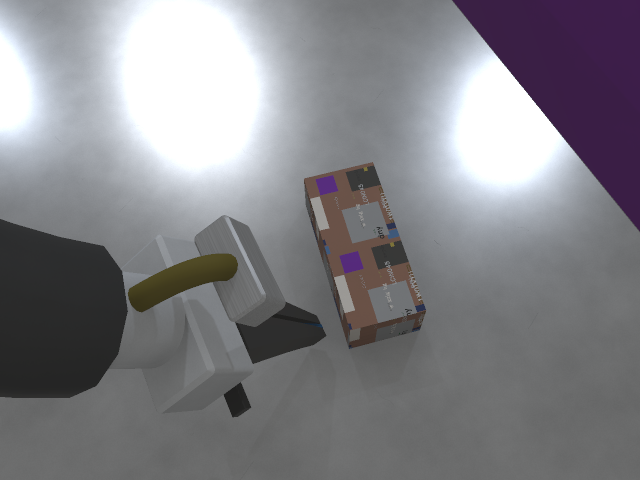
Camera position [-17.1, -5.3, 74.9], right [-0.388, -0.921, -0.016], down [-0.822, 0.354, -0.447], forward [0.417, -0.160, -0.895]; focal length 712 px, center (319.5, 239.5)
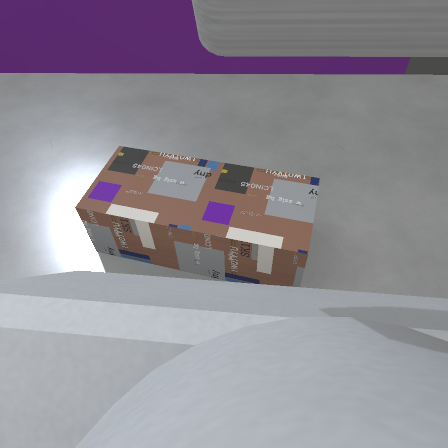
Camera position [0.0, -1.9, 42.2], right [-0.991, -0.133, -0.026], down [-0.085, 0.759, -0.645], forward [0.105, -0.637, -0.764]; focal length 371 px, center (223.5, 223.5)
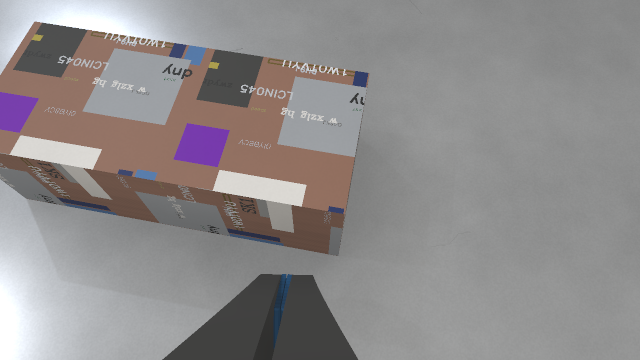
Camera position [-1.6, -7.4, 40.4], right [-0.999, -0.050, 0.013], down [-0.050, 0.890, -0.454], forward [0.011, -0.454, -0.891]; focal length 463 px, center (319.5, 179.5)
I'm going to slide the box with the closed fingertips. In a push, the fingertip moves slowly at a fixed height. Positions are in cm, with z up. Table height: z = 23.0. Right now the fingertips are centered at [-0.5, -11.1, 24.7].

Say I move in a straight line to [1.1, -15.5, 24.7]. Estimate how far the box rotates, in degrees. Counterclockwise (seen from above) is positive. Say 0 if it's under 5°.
17

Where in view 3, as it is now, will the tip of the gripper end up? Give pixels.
[253, 173]

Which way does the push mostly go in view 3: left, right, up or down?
up

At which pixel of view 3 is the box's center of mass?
[187, 139]

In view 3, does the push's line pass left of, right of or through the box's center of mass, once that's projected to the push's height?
Right of it

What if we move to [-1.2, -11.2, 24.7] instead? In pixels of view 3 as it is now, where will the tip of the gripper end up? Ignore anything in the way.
[306, 289]

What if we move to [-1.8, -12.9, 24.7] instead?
[326, 243]
